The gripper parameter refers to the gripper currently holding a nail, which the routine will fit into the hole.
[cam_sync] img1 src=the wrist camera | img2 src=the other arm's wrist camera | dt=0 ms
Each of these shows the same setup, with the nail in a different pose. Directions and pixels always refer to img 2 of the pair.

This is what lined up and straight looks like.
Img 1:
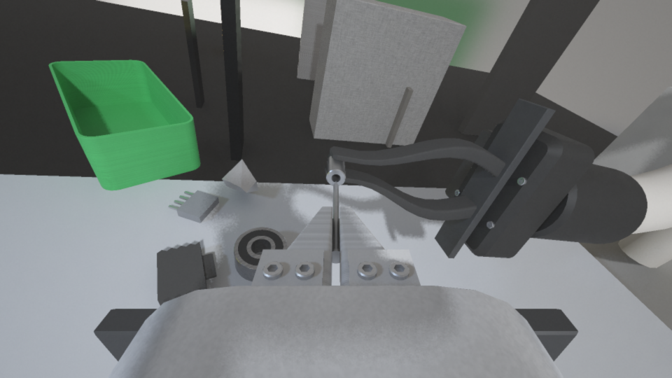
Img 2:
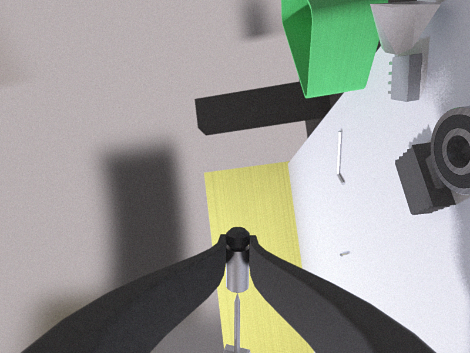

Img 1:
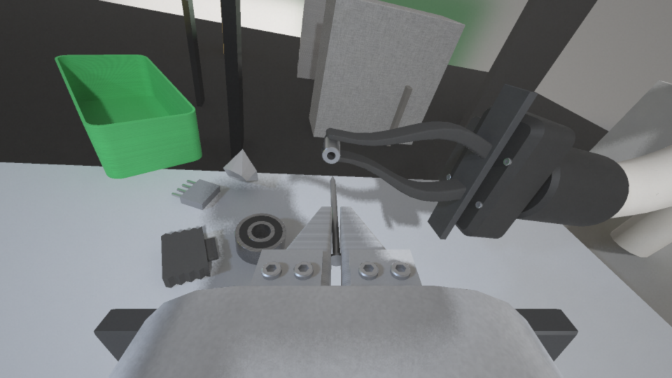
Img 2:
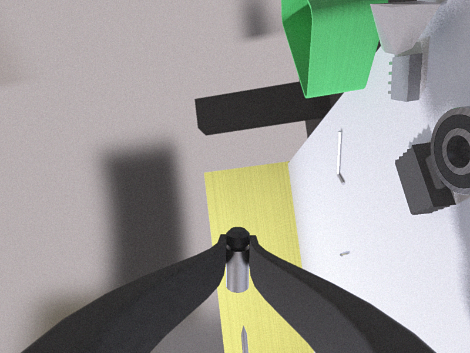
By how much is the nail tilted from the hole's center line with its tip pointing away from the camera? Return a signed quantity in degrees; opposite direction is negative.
3.5
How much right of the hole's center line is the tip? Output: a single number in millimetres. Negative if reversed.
3

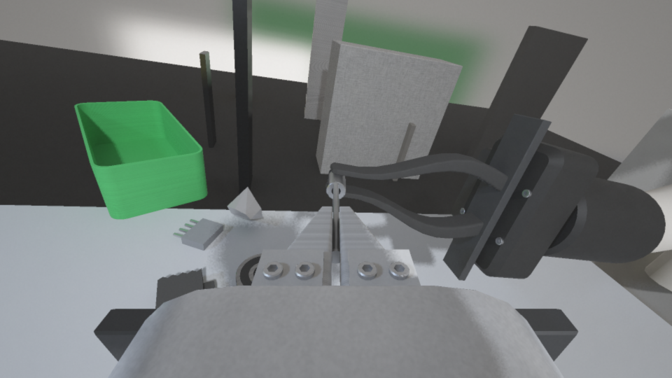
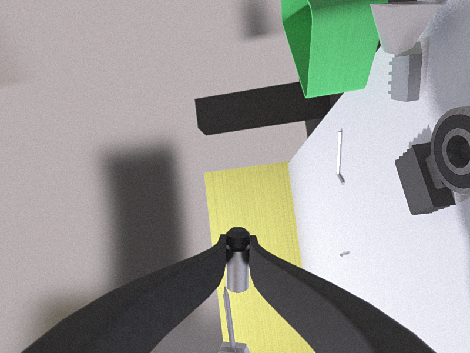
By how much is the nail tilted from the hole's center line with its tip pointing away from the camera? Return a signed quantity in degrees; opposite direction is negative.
3.0
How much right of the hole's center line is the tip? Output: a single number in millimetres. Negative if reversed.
-6

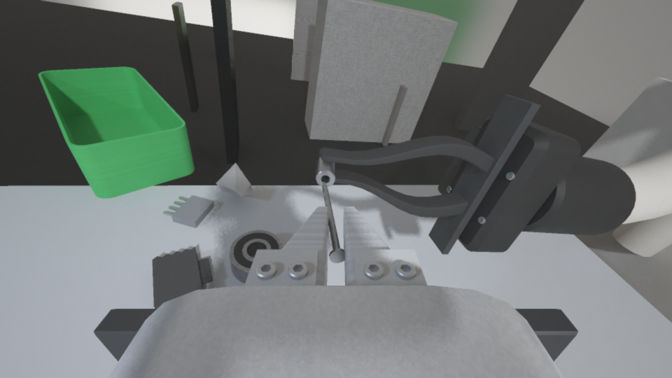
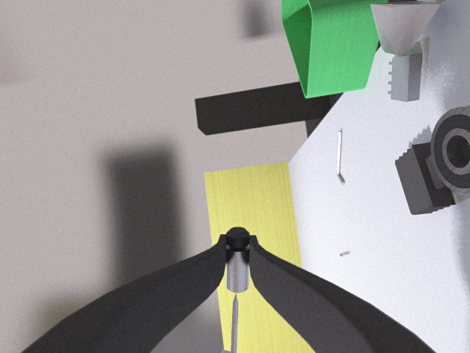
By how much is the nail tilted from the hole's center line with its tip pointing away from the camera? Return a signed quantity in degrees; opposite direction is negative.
6.2
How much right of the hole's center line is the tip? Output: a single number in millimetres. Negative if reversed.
-1

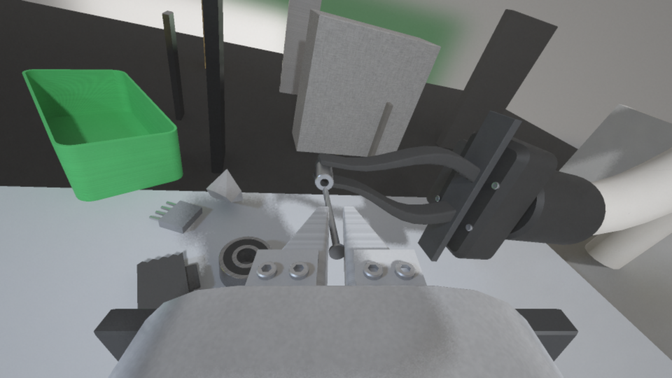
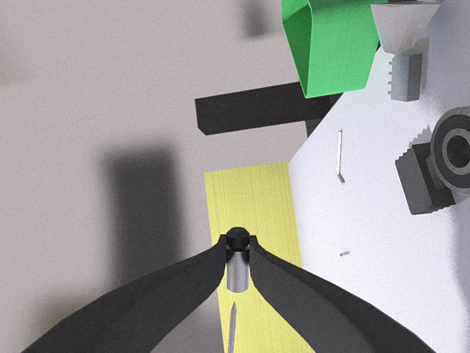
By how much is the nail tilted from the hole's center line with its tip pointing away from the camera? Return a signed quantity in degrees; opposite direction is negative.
2.6
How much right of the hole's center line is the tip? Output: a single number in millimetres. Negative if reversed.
-1
